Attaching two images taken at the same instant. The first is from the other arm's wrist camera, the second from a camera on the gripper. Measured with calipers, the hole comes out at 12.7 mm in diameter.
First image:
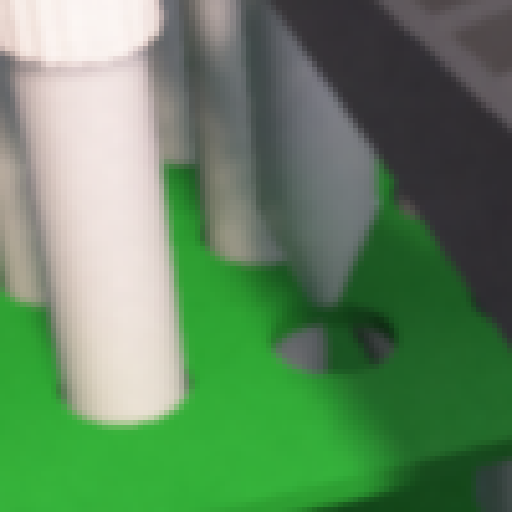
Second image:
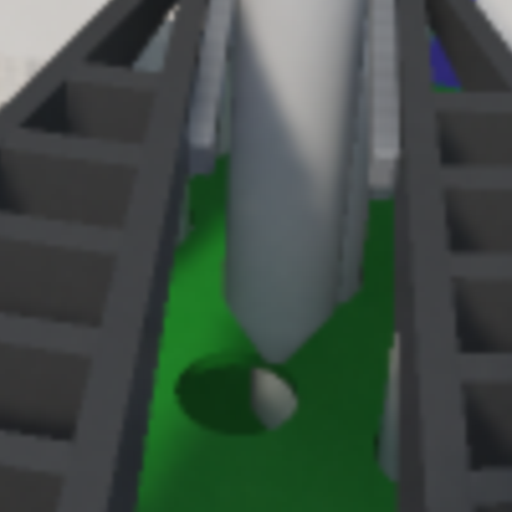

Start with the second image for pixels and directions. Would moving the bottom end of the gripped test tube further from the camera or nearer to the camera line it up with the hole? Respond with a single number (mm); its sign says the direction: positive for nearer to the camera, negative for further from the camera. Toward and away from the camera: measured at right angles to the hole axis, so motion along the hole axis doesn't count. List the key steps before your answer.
The second image: lower end at [275, 354], hole at [236, 392]
The first image: lower end at [323, 298], hole at [334, 338]
Let g be the gap along the axis, d the offset away from the second image's camera, and s the offset to the right in the second image
s ≈ 3.8 mm
In the second image it looks 4.8 mm out along the axis: 0.63 g + 0.78 d - 0.01 s = 4.8
In the first image it looks -0.8 mm across the axis (right is positive): -0.62 d + 0.78 s = -0.8
Solving: g = 0.2 mm, d = 6.1 mm
So: 6.1
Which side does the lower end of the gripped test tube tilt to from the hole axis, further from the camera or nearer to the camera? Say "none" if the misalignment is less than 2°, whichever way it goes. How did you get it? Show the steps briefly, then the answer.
If it were straight, the gripped test tube would be seen about 41° from end-on
It's seen about 41° from end-on
Its rear end leans 41 - 41 = 0°
So: none
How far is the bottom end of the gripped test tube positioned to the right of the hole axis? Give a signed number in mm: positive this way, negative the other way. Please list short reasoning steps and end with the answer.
Lower end at [275, 354], hole at [236, 392]
Gap along the axis ≈ 0.1 mm
Pushed straight in, it lands at [275, 355]
Its miss has a component of 36.3 px to the right
Scale that way ≈ 9.54 px/mm
Offset = 36.3 / 9.54 = 3.8 mm
So: 3.8
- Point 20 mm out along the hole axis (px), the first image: [322, 155]
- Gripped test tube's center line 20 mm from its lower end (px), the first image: [311, 116]
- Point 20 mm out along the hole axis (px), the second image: [243, 273]
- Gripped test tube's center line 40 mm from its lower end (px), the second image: [295, 90]
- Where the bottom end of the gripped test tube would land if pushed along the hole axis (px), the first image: [323, 299]
